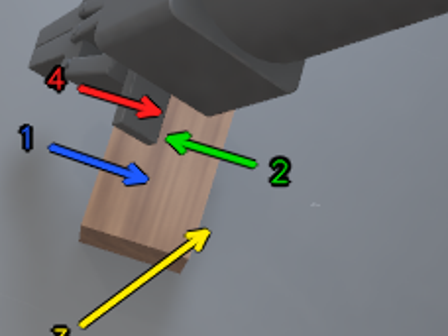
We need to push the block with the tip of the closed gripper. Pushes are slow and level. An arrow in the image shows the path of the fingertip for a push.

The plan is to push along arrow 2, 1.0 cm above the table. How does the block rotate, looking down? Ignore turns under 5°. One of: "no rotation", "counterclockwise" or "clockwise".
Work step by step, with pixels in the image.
The push goes from (253, 164) to (169, 138).
In the image, it goes mostly left.
The center of mass is at (156, 175).
The push's line passes above the center of mass.
Pushing left, above the center of mass, turns it counterclockwise.
Answer: counterclockwise
